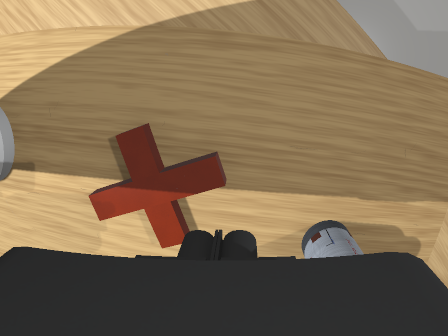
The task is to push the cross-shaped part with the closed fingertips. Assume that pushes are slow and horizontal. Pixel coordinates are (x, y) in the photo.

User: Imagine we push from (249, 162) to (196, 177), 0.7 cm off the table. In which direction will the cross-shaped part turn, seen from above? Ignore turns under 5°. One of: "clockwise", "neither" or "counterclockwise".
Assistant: neither

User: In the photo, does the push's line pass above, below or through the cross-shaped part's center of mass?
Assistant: Through it

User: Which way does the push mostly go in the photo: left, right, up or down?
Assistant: left
